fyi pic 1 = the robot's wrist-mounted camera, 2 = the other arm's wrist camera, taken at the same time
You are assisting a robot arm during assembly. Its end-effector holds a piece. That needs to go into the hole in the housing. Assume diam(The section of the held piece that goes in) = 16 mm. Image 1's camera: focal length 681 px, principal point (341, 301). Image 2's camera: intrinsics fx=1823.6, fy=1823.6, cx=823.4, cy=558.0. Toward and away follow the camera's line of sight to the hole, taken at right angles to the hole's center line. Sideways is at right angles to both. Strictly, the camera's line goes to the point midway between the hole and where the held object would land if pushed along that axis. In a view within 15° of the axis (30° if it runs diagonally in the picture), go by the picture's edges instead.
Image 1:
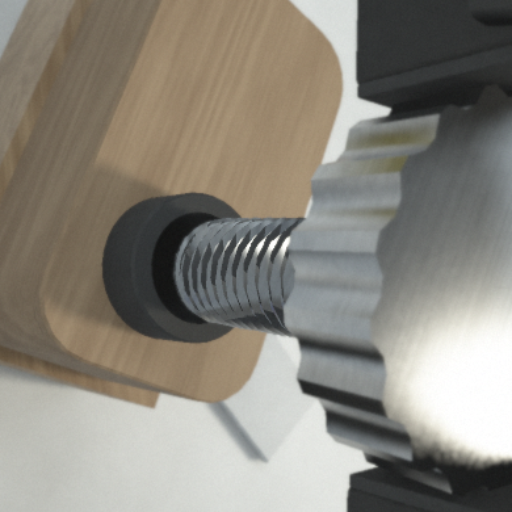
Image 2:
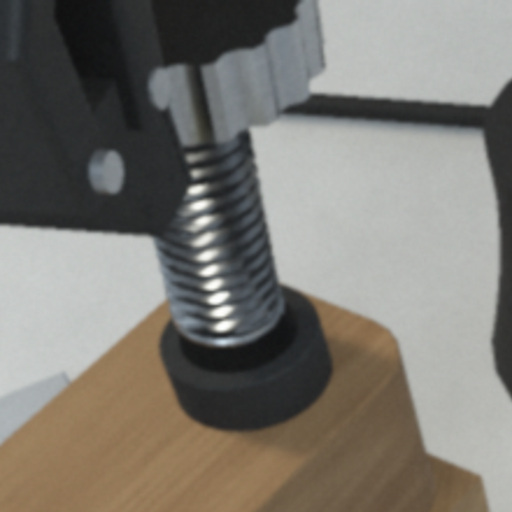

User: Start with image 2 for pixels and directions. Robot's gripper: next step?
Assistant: Swing the piece's rear end 5 degrees to the left, pivoting on its leading end. Move the piece 0.5 mm to the right and 0.7 mm nearer to the camera. Then slide it straight in.

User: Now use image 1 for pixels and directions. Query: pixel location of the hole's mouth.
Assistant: (201, 268)

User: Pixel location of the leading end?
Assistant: (218, 270)

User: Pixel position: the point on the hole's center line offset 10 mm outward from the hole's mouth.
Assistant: (241, 268)

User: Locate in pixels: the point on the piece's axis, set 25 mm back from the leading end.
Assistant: (324, 279)

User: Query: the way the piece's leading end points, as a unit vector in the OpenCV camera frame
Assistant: [-0.66, -0.08, 0.74]

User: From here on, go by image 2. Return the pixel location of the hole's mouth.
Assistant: (239, 332)

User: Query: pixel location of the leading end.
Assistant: (228, 313)

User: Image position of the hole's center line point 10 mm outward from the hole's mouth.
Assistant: (221, 280)

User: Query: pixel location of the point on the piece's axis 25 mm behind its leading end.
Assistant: (197, 171)

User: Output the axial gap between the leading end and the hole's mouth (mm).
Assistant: 3.3

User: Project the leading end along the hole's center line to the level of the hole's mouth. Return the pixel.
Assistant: (234, 330)

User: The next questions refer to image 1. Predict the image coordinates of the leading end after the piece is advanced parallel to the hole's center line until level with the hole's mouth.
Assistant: (205, 270)
